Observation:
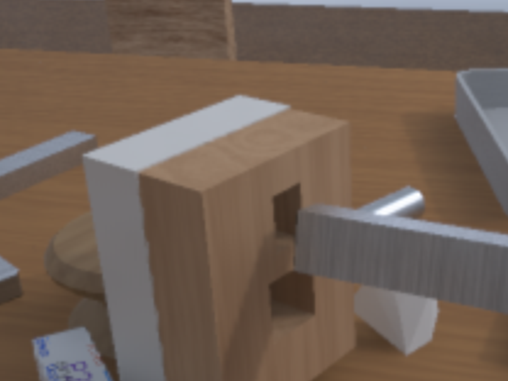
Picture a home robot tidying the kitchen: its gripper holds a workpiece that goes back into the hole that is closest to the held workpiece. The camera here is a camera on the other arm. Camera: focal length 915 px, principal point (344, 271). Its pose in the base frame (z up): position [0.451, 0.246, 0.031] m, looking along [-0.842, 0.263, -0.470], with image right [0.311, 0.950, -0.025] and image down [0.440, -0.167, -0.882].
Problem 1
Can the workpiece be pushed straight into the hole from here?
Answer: No. Tilt the workpiece's tail end 6° down in the image and 10° towards the camera, pivoting on its tip. Turn it 13° counterclockwise, as seen from its tail end. Shift the workpiece 3.6 mm up in the image and 1.3 mm towards the camera. Then guide it straight in.
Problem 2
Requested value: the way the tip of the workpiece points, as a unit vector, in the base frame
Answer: [-0.68, -0.73, 0.00]
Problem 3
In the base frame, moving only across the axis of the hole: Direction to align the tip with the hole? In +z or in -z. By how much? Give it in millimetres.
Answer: +z, 3.8 mm
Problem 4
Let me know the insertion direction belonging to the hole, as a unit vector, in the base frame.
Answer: [-0.81, -0.58, 0.00]
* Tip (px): (302, 236)
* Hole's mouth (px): (288, 218)
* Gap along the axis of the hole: 5.4 mm
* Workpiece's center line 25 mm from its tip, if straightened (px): (377, 259)
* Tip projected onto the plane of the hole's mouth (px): (287, 231)
